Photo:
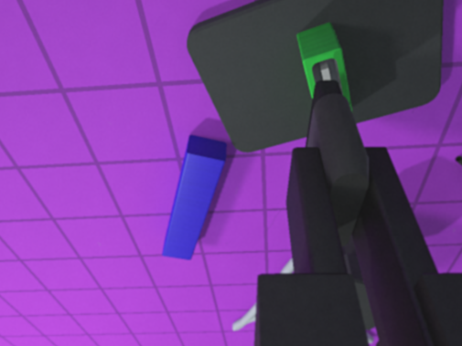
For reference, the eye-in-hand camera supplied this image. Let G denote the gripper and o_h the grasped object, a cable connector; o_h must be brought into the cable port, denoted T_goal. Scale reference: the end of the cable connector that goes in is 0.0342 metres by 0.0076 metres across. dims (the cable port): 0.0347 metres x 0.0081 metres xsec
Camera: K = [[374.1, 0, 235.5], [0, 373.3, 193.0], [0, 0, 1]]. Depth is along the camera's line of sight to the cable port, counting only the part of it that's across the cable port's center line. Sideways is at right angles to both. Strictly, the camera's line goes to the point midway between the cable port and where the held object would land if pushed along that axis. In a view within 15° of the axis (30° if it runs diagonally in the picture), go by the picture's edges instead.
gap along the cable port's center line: 7.4 mm
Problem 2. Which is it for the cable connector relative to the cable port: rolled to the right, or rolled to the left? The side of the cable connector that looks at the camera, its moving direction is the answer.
right
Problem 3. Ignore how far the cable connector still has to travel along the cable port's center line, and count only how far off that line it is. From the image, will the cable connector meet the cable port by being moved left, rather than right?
No
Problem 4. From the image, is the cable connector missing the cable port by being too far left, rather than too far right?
Yes
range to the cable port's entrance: 13.8 cm
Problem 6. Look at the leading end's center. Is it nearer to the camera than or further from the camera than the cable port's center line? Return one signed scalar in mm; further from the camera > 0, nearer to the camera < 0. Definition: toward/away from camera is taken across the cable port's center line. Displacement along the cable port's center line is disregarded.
1.2
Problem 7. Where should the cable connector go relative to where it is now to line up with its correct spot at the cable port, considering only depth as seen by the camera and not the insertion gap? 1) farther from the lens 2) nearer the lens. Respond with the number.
2
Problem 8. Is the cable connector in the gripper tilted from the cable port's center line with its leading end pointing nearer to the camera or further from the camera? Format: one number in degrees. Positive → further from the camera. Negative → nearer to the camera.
0
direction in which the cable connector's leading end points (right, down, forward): [0.01, -0.73, 0.68]
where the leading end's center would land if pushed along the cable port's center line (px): (316, 112)
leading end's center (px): (319, 124)
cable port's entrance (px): (332, 104)
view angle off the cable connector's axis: 38 deg
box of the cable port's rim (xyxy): [312, 58, 349, 142]
